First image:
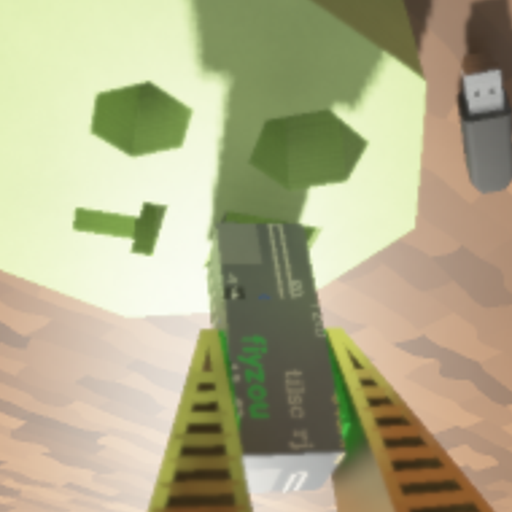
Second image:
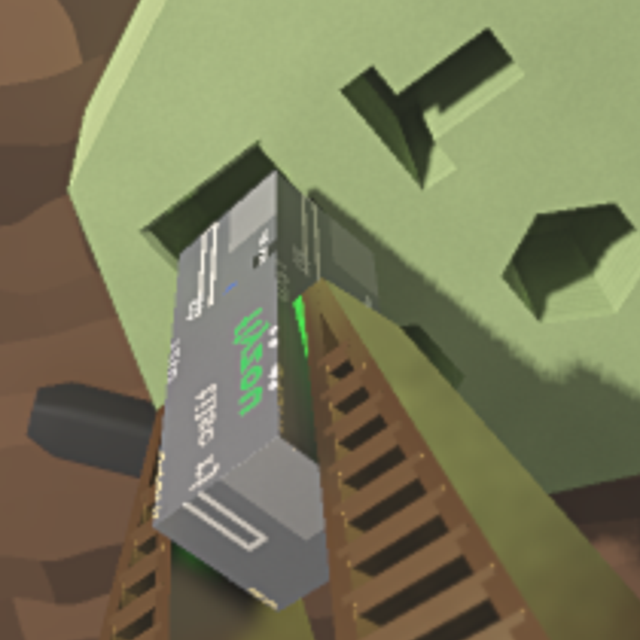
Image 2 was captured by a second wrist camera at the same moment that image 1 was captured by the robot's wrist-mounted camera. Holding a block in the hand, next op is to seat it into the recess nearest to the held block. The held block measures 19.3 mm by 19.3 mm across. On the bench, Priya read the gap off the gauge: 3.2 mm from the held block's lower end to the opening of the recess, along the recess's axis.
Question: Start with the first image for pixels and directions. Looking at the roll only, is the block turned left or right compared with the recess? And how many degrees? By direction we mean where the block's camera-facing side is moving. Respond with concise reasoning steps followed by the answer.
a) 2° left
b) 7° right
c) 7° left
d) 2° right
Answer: Across its tip, its midline runs from [210, 250] to [294, 251]
Matched to the recess, that would run from [211, 247] to [293, 254]
So it's rolled about 7° left
Answer: c

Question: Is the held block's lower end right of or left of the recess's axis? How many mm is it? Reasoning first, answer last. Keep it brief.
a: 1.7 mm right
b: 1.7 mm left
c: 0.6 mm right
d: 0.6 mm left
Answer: Tip at [253, 250], recess at [260, 248]
Gap along the axis ≈ 3.2 mm
Pushed straight in, it lands at [253, 239]
Its miss has a component of 7.4 px left
Scale that way ≈ 4.38 px/mm
Offset = 7.4 / 4.38 = 1.7 mm
Answer: b

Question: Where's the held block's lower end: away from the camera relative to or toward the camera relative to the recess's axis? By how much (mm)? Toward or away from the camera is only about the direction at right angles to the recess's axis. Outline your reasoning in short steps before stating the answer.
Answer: The first image: tip at [253, 250], recess at [260, 248]
The second image: tip at [275, 253], recess at [247, 240]
Let g be the gap along the axis, d the offset away from the first image's camera, and s the offset to the right in the first image
s ≈ -1.7 mm
In the first image it looks 0.5 mm out along the axis: 0.81 g + 0.59 d = 0.5
In the second image it looks 2.2 mm out along the axis: 0.46 g - 0.55 d + 0.7 s = 2.2
Solving: g = 3.2 mm, d = -3.5 mm
Answer: 3.5 mm toward

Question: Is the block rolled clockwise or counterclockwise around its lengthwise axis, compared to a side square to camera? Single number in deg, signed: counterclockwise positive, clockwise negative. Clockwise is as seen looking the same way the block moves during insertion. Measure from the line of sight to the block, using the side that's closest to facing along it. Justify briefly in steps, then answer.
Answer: Across its tip, its midline runs from [210, 250] to [294, 251]
Square to the camera, that would run from [210, 257] to [295, 244]
So it's rolled about 14° clockwise
Answer: -14

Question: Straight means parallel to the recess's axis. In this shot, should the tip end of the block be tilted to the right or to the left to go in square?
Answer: It should be tilted to the right.

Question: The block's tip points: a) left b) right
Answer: a
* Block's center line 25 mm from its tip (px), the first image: [267, 346]
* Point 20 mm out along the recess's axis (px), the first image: [261, 323]
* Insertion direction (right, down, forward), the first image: [0.06, -0.86, 0.51]
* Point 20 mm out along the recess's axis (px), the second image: [252, 310]
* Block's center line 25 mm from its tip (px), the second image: [276, 365]
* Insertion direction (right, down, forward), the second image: [0.07, -0.52, 0.85]
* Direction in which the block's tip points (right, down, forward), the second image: [0.11, -0.60, 0.79]
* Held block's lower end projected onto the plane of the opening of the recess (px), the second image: [274, 243]

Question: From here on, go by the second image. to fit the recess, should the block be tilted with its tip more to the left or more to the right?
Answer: left

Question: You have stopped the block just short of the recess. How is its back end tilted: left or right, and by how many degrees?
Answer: Left, 3°
